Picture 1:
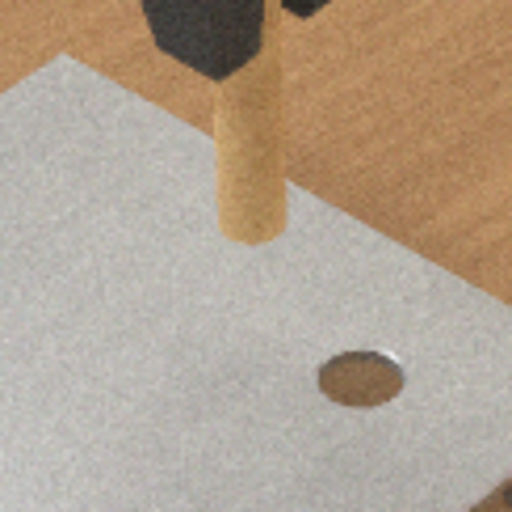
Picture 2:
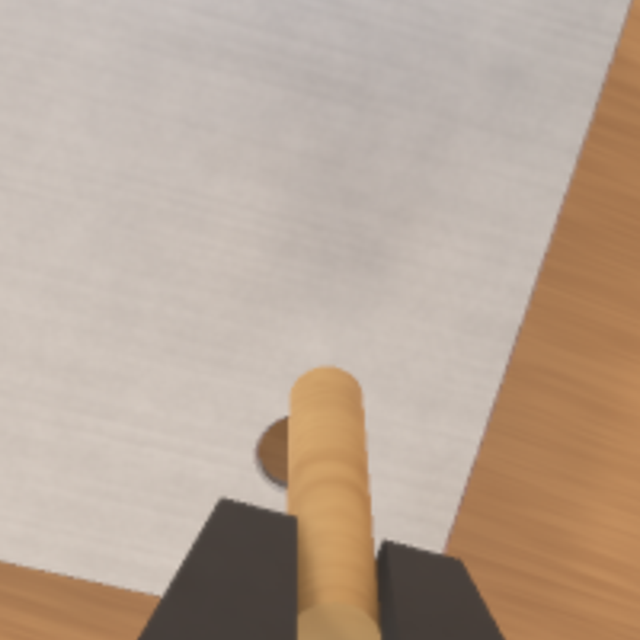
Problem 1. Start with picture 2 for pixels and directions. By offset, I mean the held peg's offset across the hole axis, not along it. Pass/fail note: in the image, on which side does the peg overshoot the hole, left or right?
Right
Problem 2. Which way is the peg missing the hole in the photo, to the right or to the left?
It's missing it to the right.
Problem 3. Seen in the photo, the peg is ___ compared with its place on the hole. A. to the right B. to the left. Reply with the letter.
A
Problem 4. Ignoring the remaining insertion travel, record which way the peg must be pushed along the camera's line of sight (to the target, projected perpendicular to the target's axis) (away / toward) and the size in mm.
Away, 10.6 mm
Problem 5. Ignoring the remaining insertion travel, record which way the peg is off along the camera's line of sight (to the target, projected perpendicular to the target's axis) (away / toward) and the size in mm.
Toward, 10.6 mm
